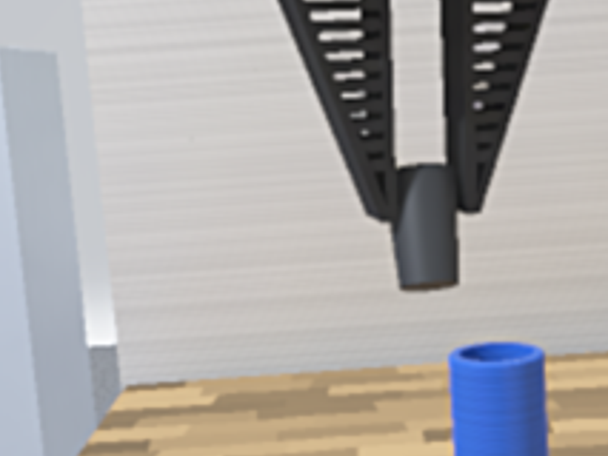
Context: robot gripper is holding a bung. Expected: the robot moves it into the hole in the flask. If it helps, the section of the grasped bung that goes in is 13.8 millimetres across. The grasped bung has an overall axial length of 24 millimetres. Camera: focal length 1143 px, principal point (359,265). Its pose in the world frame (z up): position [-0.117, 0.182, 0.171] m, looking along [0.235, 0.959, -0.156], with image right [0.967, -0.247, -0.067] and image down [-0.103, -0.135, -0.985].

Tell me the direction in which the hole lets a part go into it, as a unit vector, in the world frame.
[0.00, 0.00, -1.00]

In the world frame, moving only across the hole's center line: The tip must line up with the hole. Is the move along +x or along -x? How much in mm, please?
7.1 mm +x

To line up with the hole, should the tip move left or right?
right

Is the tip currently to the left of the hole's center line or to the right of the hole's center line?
left

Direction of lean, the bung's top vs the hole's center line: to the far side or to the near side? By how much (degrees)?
19.3° to the far side

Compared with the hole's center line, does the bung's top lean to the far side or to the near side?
far side

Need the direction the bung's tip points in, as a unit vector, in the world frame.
[-0.07, -0.33, -0.94]

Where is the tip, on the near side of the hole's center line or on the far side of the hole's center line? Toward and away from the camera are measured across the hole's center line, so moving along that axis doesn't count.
far side

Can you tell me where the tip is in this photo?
(429,286)

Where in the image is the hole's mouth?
(496,352)

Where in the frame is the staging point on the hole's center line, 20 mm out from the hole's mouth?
(490,247)

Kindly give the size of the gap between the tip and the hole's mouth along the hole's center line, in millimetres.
10.8

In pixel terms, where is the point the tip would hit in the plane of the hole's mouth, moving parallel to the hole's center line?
(432,339)
